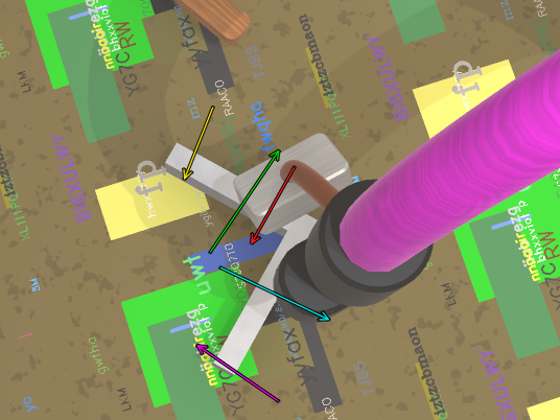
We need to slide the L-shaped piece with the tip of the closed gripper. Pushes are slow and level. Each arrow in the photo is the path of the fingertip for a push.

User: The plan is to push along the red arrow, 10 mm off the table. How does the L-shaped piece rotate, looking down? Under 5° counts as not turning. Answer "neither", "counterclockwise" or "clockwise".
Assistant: neither
